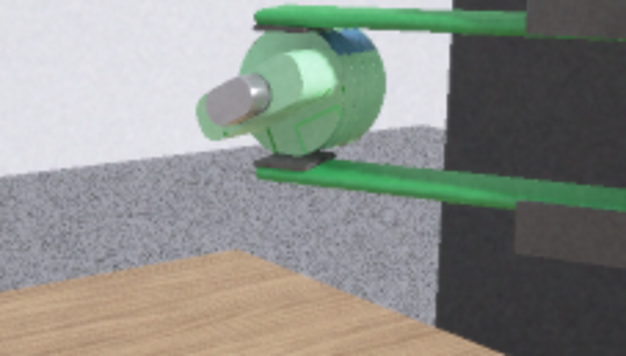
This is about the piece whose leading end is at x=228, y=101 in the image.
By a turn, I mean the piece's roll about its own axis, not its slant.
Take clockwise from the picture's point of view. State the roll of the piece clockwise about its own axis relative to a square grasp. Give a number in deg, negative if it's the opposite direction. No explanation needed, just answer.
-26

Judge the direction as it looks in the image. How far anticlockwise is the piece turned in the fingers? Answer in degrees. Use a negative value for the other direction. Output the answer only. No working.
+26

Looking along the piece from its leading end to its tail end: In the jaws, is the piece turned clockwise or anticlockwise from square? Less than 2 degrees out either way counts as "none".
Anticlockwise

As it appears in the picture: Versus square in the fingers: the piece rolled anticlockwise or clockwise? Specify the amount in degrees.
Anticlockwise, 26 degrees

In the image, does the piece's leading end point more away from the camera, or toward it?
Toward
